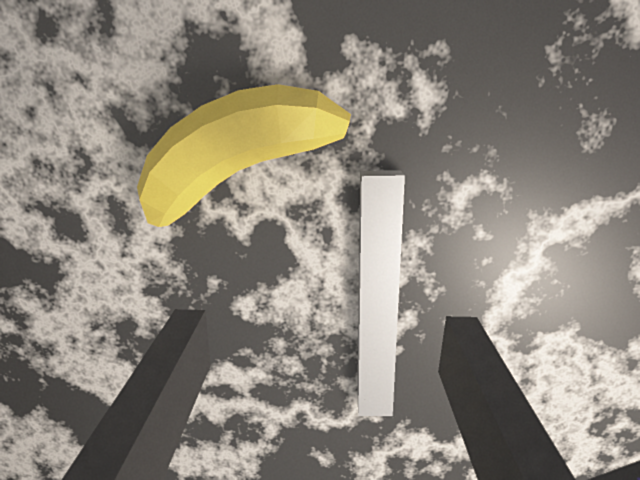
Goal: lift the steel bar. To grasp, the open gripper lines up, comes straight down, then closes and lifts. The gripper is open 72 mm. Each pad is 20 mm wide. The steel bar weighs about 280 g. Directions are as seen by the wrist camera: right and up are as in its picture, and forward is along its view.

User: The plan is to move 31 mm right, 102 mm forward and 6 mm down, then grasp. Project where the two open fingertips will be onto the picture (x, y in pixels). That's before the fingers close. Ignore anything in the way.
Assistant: [312, 305] and [444, 309]

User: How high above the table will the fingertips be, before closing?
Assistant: 9 mm

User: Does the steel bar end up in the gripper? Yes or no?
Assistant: Yes

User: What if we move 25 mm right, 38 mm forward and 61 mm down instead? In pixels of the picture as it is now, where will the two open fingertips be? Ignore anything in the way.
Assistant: [295, 466] and [475, 472]

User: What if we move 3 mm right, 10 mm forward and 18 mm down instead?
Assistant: [226, 384] and [441, 390]

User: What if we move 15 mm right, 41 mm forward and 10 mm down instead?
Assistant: [271, 338] and [448, 343]

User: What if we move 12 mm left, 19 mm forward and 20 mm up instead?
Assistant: [188, 269] and [391, 274]

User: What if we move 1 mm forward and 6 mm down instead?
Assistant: [209, 354] and [440, 360]

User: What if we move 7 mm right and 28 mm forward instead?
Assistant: [245, 320] and [437, 325]

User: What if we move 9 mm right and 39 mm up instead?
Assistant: [236, 210] and [468, 215]
